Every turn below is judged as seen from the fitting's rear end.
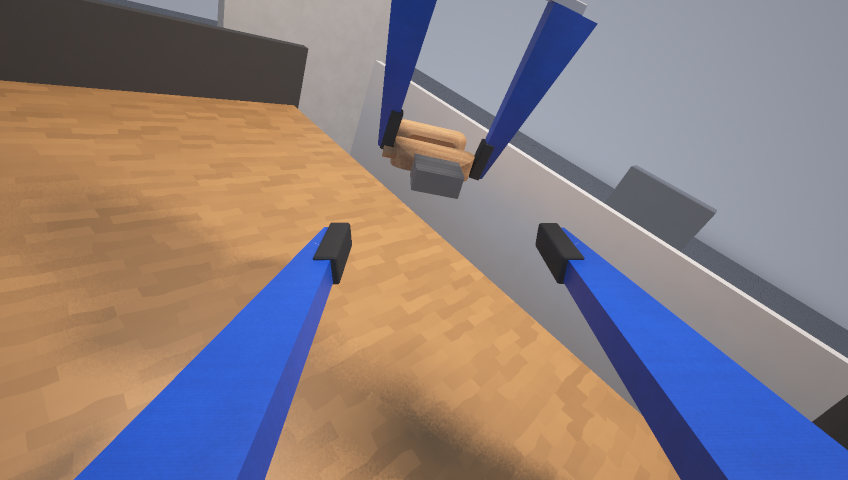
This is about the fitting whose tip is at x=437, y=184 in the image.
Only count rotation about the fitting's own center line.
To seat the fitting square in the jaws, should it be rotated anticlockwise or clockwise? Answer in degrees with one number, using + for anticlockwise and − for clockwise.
+7

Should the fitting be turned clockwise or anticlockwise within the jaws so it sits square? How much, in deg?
anticlockwise, 7 deg

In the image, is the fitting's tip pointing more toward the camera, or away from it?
toward
